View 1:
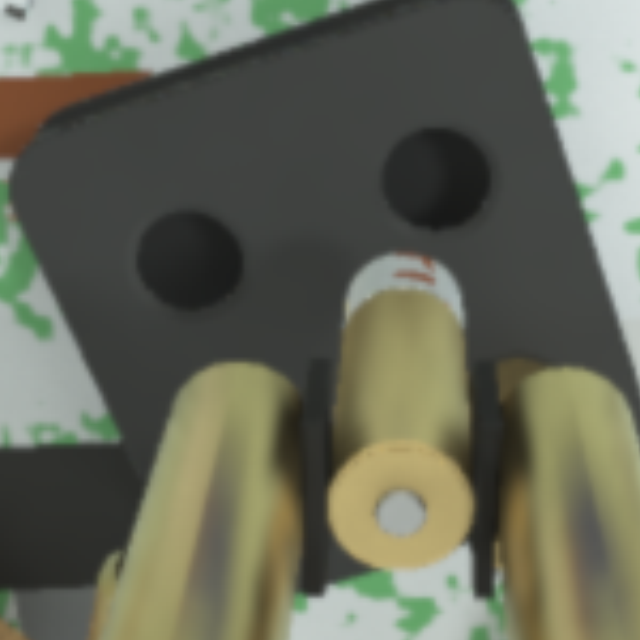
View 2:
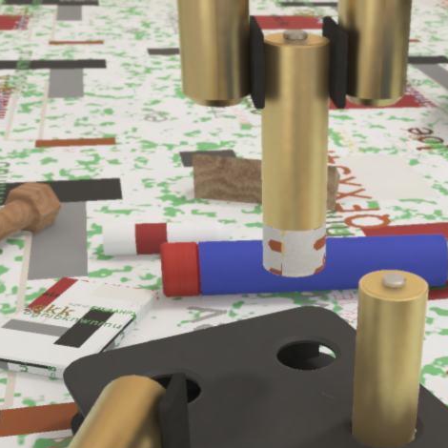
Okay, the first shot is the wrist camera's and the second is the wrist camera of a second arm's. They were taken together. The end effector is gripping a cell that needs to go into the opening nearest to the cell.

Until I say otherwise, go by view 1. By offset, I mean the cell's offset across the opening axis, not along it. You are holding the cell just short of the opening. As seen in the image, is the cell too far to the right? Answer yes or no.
No
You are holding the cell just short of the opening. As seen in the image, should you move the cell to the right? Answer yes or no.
Yes
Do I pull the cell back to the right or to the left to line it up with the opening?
right
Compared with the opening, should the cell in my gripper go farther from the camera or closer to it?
It should go closer to the camera.
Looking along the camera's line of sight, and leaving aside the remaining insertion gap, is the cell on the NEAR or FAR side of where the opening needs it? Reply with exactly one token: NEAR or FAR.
FAR
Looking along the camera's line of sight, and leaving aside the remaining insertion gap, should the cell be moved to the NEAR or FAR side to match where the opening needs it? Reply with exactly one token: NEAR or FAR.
NEAR
